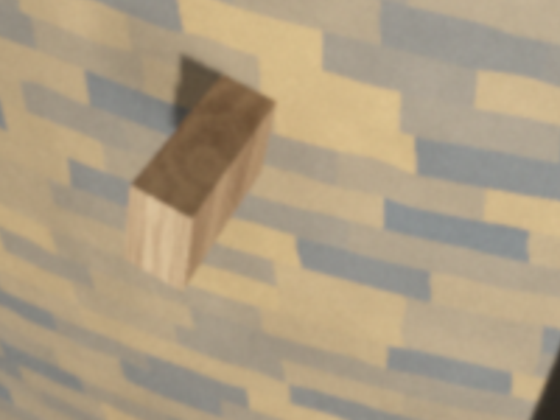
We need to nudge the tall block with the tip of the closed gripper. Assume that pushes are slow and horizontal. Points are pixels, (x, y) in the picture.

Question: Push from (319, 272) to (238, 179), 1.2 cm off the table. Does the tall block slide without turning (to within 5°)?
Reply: No
